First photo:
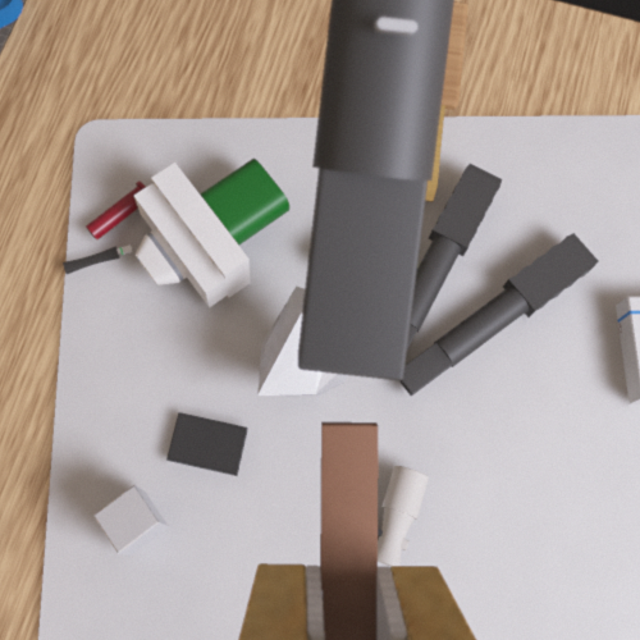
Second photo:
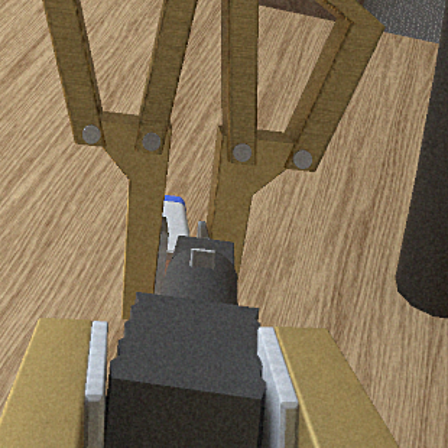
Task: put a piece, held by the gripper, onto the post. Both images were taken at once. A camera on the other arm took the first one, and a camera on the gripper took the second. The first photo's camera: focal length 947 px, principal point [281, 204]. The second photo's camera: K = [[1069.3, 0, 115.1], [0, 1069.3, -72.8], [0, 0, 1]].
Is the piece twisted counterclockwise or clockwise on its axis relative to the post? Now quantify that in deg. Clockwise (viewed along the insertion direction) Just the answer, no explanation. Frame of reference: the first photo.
counterclockwise, 0.9°
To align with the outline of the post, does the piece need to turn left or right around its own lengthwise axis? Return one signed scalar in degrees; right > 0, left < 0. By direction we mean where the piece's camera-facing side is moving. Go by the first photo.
-0.9
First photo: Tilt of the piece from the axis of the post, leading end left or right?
left
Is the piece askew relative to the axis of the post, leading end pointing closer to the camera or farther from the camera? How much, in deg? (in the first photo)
farther, 5.6°
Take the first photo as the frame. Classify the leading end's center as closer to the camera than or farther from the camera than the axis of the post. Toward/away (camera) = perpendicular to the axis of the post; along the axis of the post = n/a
closer
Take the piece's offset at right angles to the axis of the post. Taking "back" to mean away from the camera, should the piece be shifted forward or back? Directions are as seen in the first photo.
back
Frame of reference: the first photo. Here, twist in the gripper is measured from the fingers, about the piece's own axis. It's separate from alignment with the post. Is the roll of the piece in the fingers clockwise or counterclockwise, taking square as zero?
clockwise
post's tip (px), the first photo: [349, 423]
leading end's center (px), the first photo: [348, 368]
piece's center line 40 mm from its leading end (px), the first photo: [388, 32]
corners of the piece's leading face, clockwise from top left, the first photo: [296, 356], [397, 367], [403, 382], [297, 370]
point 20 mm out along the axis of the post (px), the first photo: [350, 288]
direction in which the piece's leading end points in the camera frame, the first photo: [-0.11, 0.99, 0.08]
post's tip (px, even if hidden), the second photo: [179, 356]
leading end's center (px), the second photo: [204, 253]
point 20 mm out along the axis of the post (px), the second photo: [183, 395]
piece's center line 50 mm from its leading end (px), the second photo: [197, 312]
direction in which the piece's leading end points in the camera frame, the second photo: [0.11, 0.10, 0.99]
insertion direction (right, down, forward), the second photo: [0.02, -0.01, 1.00]
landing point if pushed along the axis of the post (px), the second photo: [201, 236]
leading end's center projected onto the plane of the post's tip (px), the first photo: [347, 472]
